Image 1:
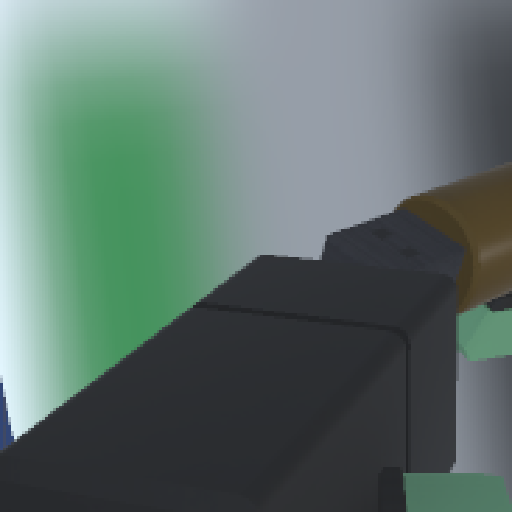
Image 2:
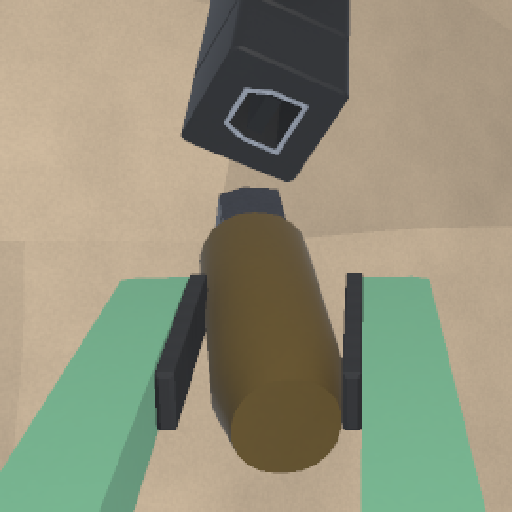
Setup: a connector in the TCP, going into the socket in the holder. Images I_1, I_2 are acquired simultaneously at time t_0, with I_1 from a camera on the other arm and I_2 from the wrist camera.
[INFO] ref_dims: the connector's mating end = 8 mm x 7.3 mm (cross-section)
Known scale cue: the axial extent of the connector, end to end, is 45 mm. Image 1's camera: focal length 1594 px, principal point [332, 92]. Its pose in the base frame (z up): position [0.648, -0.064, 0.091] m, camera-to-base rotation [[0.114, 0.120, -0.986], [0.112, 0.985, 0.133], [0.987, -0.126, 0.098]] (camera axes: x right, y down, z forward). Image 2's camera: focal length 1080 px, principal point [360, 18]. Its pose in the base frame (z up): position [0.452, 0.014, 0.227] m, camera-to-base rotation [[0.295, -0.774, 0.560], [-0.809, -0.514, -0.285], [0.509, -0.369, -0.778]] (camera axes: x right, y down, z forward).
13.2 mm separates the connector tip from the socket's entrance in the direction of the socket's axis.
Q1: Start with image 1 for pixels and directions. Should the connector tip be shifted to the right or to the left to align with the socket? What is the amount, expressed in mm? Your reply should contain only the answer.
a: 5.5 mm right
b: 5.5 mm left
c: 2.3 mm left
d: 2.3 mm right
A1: a
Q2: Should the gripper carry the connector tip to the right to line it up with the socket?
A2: yes
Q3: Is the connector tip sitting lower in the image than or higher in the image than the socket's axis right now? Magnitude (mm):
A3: 1.2 mm higher
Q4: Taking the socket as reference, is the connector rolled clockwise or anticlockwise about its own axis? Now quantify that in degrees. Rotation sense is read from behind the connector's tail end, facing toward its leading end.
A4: 20° anticlockwise
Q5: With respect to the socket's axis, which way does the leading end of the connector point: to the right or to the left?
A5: left
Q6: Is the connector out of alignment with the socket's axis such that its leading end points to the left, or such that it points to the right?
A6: left
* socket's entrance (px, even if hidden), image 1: [354, 360]
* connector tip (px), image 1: [346, 290]
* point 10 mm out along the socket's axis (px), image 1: [391, 321]
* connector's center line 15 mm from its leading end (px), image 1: [445, 251]
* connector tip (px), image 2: [245, 215]
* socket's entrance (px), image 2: [263, 118]
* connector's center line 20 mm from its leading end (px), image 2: [260, 291]
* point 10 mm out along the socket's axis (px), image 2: [257, 166]
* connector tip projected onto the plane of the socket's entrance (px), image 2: [253, 149]
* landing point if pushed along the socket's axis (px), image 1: [293, 339]
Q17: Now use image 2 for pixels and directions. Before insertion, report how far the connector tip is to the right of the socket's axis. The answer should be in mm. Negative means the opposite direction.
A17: -0.8
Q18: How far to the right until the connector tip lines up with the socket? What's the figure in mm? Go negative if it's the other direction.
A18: +0.8
